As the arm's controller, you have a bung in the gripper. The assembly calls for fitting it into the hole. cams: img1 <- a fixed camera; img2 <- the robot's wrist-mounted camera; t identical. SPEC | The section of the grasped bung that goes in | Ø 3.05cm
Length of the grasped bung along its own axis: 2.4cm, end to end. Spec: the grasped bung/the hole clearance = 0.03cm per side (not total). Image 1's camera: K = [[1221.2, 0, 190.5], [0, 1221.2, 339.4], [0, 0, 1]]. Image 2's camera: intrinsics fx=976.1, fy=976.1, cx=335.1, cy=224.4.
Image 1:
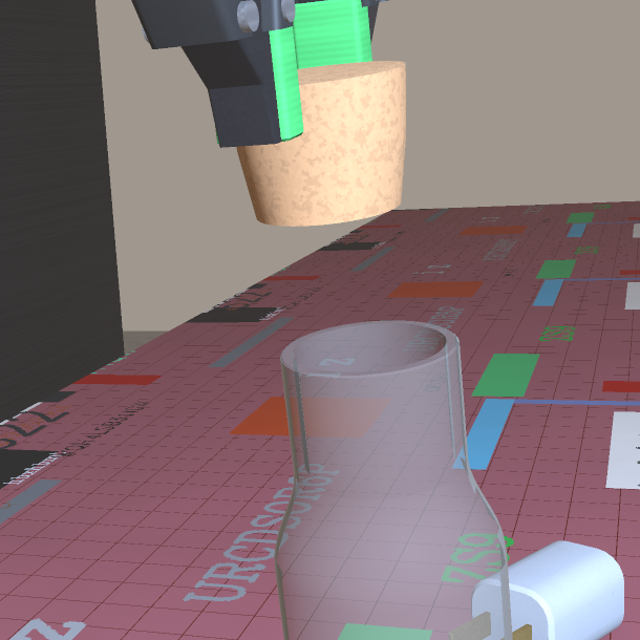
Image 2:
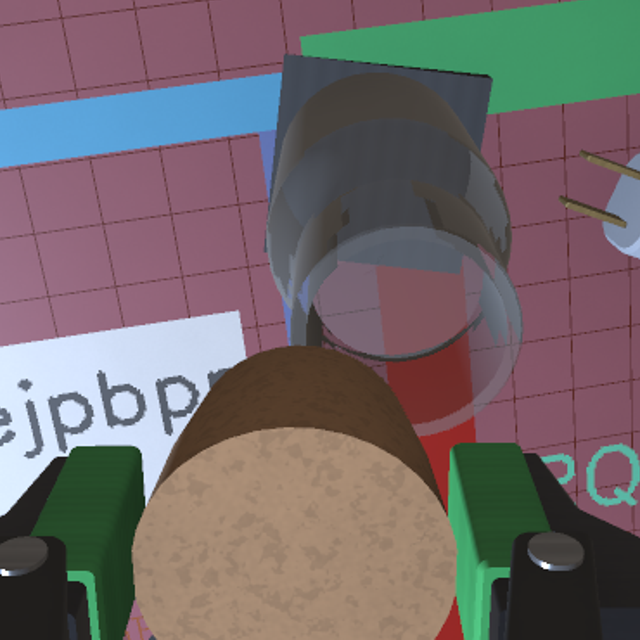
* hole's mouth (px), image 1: [368, 346]
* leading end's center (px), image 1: [328, 209]
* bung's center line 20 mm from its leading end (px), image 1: [316, 99]
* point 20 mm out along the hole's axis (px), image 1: [359, 250]
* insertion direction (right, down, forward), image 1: [0.13, 0.95, 0.28]
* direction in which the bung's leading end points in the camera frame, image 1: [0.13, 0.95, 0.28]
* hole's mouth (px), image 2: [406, 335]
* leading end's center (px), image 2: [301, 444]
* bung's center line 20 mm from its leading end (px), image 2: [296, 545]
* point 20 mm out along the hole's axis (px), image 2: [418, 396]
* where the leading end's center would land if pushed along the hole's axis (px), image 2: [306, 337]
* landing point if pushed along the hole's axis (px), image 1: [344, 371]

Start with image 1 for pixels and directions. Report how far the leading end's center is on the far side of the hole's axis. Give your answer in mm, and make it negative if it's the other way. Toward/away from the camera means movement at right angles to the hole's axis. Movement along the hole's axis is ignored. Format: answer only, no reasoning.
-14.5

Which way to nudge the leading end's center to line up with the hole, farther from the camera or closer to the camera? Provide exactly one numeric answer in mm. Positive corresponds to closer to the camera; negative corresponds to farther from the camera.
-14.5

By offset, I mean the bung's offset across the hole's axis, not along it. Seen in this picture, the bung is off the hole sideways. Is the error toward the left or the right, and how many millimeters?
Toward the left, 5.1 mm

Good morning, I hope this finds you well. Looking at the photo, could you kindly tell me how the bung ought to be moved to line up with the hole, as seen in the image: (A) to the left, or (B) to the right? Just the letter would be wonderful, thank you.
B

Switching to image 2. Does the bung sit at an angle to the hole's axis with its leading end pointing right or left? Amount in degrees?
0°
